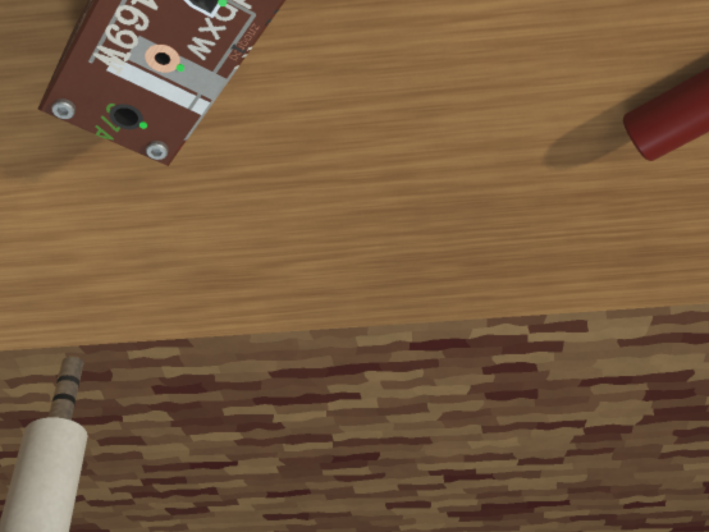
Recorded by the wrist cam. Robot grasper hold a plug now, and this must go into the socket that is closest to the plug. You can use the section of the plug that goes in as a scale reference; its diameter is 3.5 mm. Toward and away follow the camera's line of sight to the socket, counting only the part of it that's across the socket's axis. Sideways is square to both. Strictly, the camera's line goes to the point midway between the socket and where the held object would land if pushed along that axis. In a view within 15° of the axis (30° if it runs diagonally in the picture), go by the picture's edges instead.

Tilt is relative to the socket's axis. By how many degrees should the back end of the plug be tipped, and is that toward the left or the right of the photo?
3°, toward the left.
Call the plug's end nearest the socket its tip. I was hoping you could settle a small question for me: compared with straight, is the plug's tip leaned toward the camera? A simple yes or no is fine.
No
